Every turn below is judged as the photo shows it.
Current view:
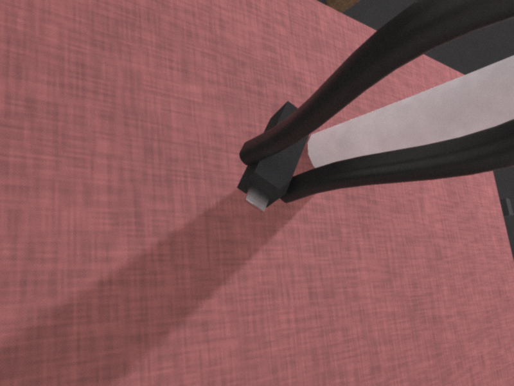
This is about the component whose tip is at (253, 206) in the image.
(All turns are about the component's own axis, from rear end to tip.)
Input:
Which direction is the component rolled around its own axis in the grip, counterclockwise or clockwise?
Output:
counterclockwise
